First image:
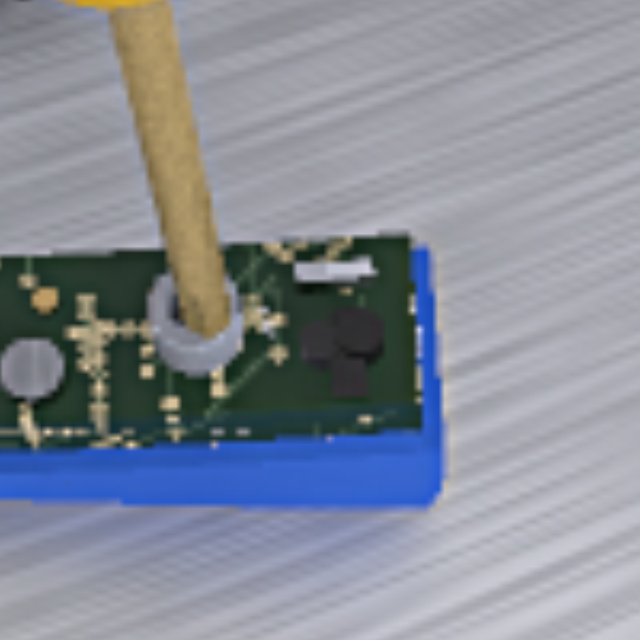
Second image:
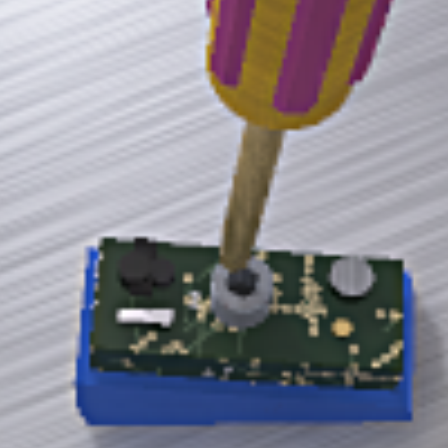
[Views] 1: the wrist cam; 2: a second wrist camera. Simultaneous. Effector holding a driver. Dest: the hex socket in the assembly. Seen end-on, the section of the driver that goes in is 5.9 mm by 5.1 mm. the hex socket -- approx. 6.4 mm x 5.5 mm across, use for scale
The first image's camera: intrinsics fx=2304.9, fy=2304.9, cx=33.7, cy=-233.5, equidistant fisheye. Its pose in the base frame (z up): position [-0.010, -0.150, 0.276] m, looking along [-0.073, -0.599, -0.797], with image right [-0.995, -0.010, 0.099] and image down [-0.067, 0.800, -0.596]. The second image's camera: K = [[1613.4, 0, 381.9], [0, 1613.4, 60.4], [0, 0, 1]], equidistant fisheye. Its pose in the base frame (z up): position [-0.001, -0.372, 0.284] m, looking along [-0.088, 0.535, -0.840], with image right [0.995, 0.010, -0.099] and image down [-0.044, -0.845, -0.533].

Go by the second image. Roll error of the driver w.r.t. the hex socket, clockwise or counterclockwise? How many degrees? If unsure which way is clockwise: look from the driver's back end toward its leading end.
Unclear from this view: somewhere between 13 deg clockwise and 19 deg counterclockwise. I'd look again from closer, or from another side.
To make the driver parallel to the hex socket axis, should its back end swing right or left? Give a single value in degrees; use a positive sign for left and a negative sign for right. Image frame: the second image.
2
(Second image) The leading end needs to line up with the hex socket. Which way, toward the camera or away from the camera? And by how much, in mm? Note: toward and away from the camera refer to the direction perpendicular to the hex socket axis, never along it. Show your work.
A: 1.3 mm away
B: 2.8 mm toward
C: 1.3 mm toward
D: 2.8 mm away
The second image: leading end at (233, 258), hex socket at (243, 282)
The first image: leading end at (208, 317), hex socket at (192, 305)
Let g be the gap along the axis, d the offset away from the second image's camera, and s the offset to the right in the second image
s ≈ -2.2 mm
In the second image it looks 3.9 mm out along the axis: 0.41 g + 0.91 d + 0.01 s = 3.9
In the first image it looks -1.7 mm out along the axis: 0.4 g - 0.89 d + 0.21 s = -1.7
Solving: g = 3.2 mm, d = 2.8 mm
Final answer: B
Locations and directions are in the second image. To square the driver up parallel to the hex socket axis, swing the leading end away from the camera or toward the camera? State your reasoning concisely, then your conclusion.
Leading end at (233, 258)
50 mm back along its center line: (262, 139)
If it were straight, that would be at (253, 112)
The difference has a component of 25.0 px toward the camera
At about 6.01 px/mm, that's 25.0 / 6.01 = 4.2 mm
Its back end leans asin(4.2 / 50) = 5° that way, so its leading end points away from the camera
Final answer: Toward
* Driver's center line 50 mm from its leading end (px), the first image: (153, 74)
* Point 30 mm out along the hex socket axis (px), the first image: (170, 191)
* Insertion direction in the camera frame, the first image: [0.14, 0.59, 0.79]
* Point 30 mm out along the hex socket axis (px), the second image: (254, 203)
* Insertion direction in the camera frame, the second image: [-0.14, 0.53, 0.84]
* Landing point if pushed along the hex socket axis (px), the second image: (232, 265)
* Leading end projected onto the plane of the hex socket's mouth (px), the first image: (210, 328)
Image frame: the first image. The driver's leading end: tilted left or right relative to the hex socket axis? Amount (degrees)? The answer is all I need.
Right, 1 deg
